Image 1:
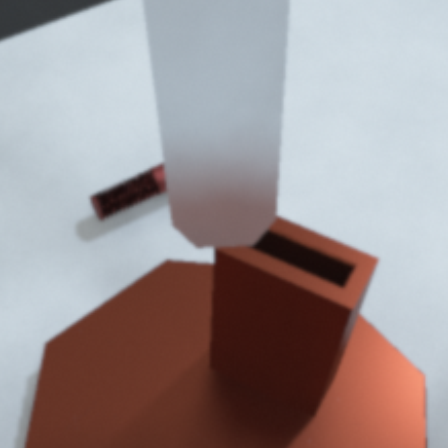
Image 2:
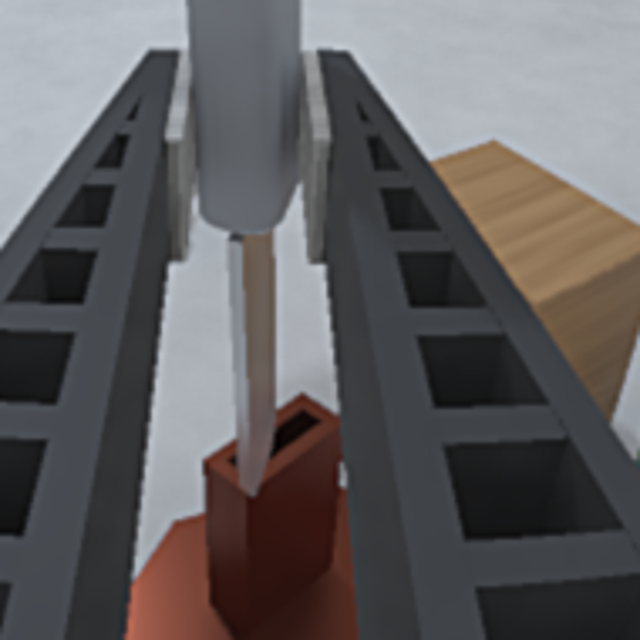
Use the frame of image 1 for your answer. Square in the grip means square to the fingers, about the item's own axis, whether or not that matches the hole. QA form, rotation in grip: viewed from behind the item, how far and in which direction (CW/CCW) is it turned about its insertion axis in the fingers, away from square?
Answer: 15° CW
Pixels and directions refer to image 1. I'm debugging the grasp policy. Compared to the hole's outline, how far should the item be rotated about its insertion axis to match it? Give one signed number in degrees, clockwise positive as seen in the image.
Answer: 30°
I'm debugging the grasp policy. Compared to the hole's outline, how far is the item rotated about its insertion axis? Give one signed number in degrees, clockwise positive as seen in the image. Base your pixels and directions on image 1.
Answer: -30°
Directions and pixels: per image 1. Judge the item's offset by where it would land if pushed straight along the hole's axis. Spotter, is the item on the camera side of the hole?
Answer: Yes
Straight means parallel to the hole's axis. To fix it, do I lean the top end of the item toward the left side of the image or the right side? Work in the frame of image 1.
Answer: Right side
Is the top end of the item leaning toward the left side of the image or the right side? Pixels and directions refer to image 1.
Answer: Left side
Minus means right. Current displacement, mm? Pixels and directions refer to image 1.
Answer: 13 mm
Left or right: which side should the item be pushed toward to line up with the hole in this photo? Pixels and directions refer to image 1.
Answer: right
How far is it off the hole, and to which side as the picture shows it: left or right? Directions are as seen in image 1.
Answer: 13 mm to the left
